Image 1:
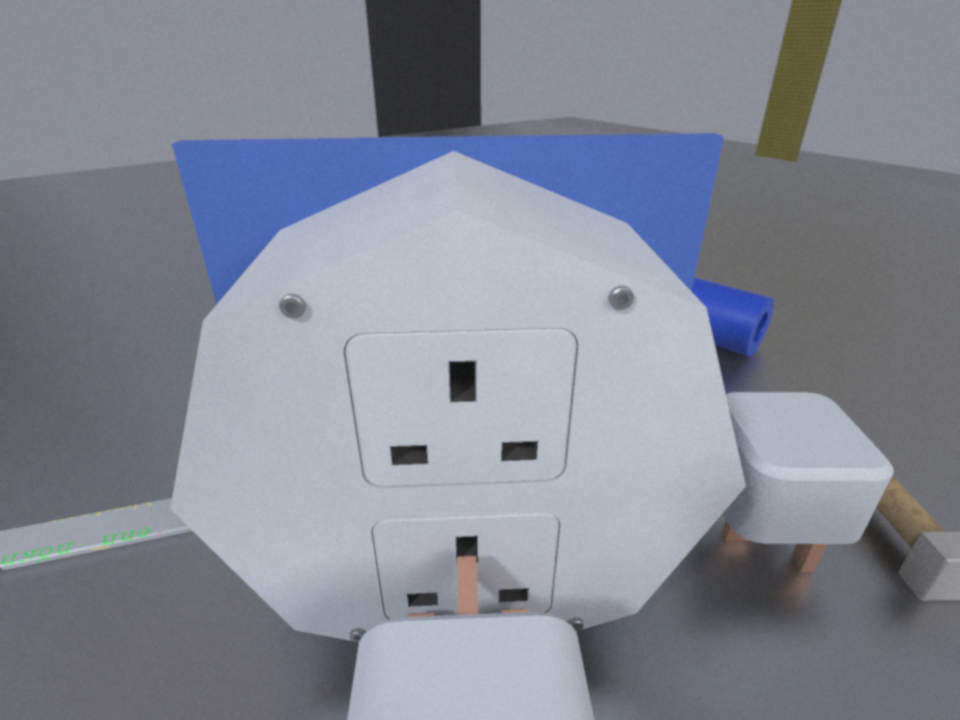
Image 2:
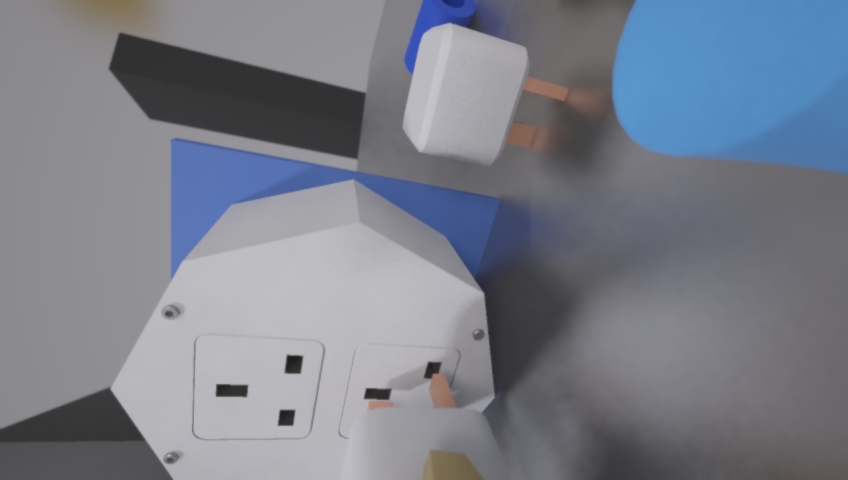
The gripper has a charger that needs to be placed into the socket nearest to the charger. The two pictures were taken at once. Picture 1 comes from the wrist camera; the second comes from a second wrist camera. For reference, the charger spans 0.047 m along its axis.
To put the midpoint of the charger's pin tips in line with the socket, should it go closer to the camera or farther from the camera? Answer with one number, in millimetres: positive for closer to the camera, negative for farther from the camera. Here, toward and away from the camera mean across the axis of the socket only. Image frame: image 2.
0
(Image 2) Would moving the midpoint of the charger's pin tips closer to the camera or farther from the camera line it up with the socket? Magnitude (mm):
0 mm
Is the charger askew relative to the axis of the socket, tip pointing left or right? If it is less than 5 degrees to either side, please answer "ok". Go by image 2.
ok
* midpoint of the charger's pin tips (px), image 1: [467, 588]
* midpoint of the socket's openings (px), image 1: [467, 571]
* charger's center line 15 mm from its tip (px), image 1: [468, 653]
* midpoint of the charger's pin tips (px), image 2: [401, 404]
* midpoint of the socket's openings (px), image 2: [399, 394]
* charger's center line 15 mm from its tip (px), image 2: [409, 444]
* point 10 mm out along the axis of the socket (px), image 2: [403, 418]
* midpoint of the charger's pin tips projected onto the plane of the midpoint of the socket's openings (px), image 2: [399, 395]
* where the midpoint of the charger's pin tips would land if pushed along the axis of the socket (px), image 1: [466, 572]
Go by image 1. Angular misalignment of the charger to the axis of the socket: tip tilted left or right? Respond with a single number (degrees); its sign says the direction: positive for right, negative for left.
0.4
